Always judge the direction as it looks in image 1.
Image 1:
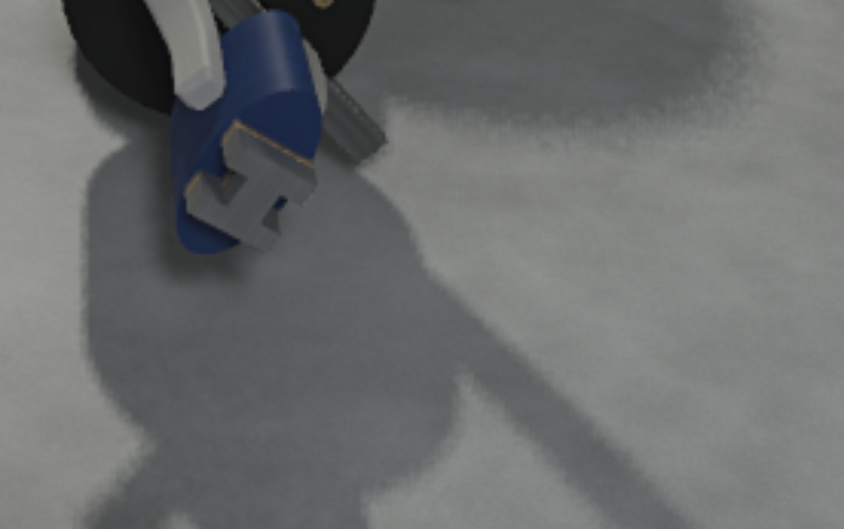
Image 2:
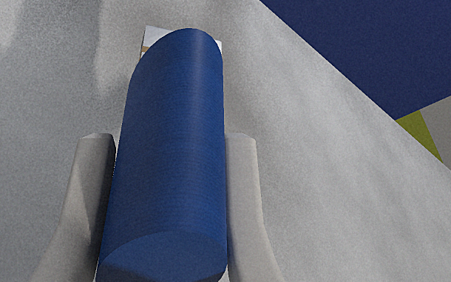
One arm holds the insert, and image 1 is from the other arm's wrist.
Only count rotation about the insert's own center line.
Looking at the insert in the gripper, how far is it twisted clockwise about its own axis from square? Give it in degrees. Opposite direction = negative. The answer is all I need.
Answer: -16.4
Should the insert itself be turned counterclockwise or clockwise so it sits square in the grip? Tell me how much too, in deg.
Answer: Clockwise, 16.4°
